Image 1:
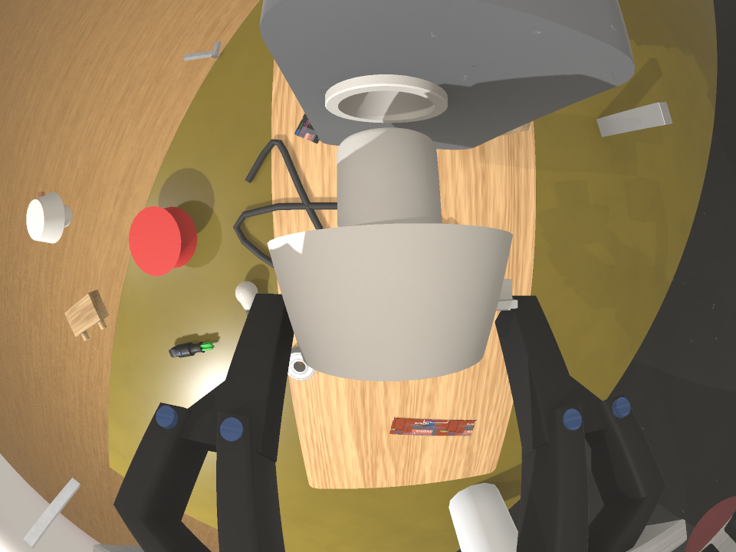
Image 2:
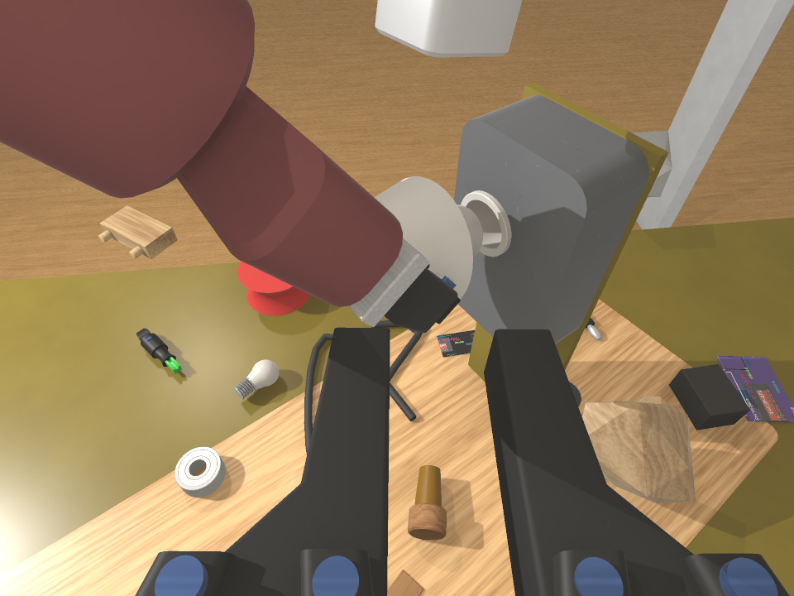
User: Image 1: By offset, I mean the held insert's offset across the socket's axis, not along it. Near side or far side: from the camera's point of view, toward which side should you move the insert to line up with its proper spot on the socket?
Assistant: Far side

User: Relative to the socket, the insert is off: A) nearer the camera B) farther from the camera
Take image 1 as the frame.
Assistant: A

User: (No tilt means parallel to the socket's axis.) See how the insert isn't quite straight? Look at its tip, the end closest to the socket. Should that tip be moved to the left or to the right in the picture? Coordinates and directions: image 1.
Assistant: Right

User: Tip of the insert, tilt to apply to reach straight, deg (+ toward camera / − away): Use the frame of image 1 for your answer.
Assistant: 12°

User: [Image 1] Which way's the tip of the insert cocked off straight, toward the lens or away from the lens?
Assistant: Away
